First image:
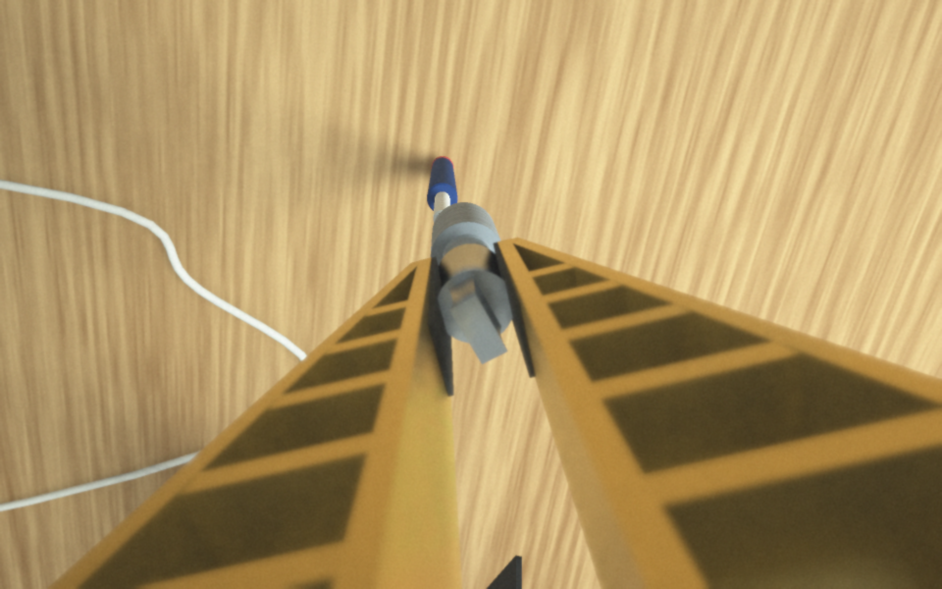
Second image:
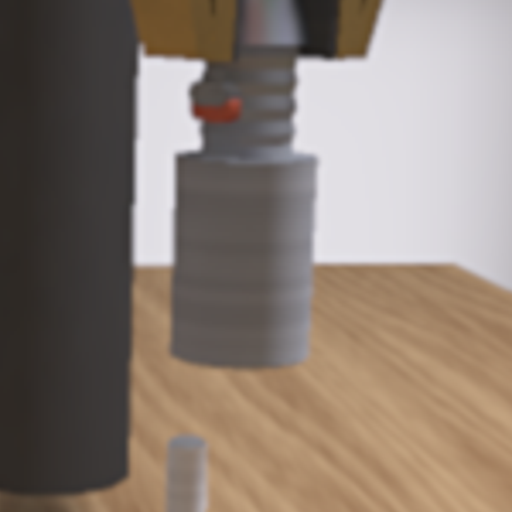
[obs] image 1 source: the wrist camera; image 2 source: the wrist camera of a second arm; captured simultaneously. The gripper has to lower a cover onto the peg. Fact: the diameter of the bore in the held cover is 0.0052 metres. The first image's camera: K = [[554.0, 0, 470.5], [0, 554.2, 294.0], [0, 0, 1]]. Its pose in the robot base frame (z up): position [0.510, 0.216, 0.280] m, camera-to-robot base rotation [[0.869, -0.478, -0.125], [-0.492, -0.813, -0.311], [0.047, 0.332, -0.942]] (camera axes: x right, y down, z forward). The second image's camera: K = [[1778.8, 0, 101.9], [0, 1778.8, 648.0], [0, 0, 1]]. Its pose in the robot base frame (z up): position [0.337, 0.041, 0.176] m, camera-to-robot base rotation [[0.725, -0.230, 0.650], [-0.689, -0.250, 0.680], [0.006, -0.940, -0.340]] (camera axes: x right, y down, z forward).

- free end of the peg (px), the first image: (442, 219)
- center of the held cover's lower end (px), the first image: (463, 233)
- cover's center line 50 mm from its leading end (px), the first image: (474, 300)
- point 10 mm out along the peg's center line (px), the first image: (441, 227)
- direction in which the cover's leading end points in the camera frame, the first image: [-0.05, -0.34, 0.94]
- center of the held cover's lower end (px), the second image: (238, 356)
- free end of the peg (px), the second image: (187, 438)
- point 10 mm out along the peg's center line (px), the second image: (189, 358)
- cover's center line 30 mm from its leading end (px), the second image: (248, 97)
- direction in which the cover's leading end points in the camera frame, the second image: [-0.01, 0.94, 0.35]
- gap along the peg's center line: 10.3 mm
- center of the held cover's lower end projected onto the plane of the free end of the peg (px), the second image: (235, 439)
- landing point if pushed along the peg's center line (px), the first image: (462, 225)
